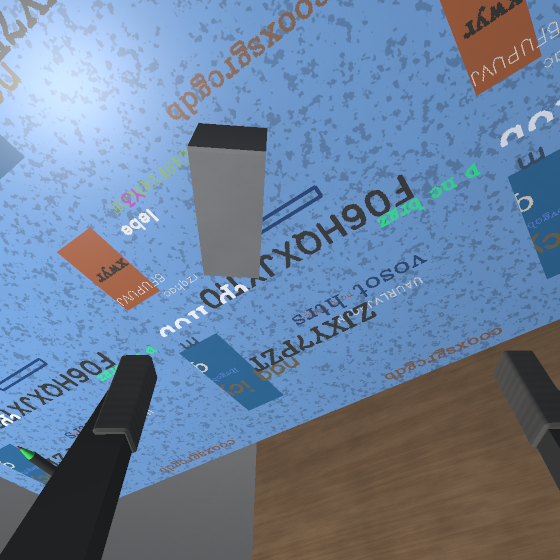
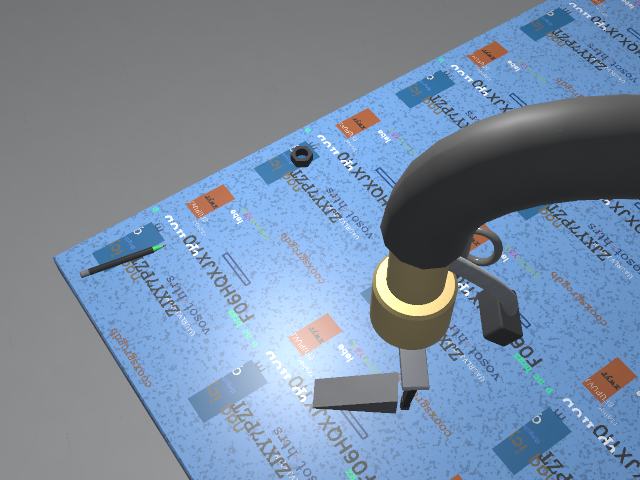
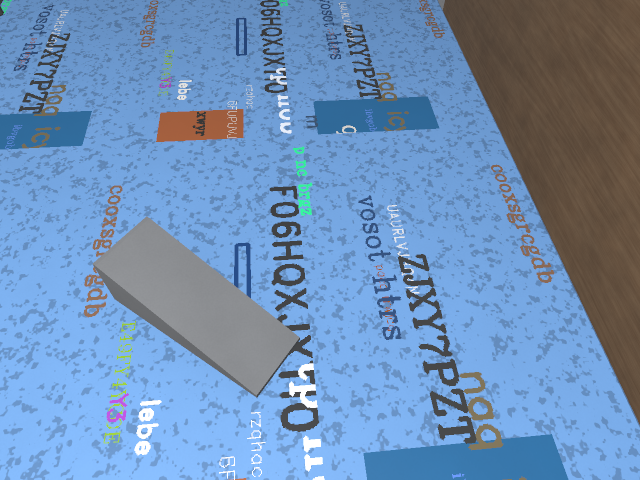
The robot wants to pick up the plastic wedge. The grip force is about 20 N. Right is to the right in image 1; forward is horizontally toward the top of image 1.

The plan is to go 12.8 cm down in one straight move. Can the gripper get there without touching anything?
No
